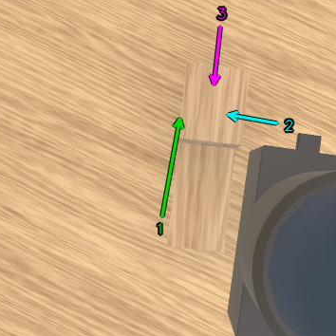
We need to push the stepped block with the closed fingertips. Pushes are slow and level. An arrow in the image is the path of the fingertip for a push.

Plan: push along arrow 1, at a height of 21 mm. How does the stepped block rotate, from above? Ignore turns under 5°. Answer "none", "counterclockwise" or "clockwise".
clockwise
